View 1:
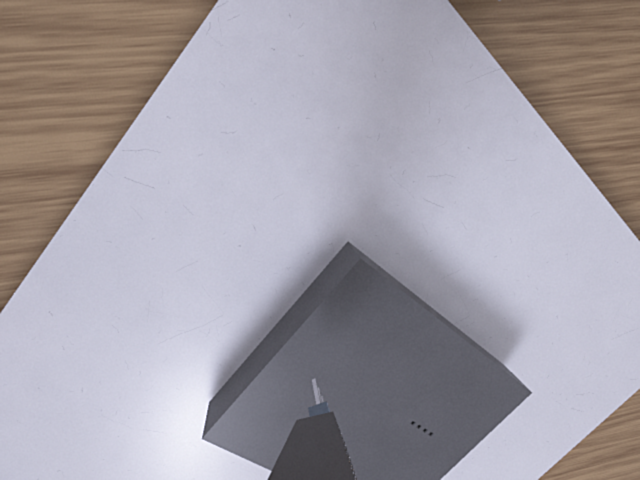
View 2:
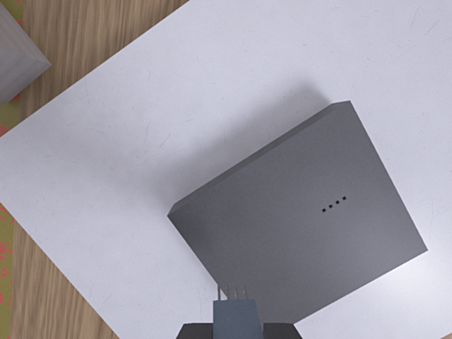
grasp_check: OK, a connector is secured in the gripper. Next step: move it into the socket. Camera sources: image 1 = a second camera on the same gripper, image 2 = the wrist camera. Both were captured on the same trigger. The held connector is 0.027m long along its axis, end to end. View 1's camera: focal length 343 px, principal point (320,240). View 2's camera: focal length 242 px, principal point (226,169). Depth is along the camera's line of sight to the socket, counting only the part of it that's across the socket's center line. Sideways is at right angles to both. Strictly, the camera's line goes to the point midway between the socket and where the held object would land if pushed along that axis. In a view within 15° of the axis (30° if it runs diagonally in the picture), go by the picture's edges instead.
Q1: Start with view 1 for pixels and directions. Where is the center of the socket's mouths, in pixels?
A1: (422,428)
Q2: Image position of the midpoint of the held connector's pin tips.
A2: (319,393)
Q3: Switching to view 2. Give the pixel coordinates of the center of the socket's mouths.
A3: (334,204)
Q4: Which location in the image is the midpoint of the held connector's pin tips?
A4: (231,285)
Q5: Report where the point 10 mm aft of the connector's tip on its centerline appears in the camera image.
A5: (234,311)
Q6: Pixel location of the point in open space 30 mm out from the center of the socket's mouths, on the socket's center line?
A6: (399,252)
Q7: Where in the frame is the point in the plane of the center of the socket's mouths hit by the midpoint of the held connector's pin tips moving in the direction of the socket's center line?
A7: (230,264)
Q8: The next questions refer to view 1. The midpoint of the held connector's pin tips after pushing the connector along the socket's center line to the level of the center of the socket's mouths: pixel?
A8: (312,359)
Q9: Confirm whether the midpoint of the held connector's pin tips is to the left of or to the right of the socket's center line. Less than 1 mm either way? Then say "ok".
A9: left
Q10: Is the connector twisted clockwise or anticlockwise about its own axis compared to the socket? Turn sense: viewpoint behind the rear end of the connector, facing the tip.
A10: clockwise
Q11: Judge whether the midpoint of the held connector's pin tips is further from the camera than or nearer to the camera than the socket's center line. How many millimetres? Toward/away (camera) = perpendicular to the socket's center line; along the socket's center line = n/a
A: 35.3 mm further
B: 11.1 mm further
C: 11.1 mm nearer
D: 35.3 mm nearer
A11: D
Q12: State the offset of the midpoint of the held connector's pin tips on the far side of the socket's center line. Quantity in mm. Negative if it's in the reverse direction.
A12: -35.3
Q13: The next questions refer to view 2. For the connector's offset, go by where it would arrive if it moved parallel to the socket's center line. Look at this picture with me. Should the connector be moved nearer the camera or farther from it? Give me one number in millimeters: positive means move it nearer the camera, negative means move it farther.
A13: +3.1 mm
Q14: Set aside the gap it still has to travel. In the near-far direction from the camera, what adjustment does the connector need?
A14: Move it nearer the camera.
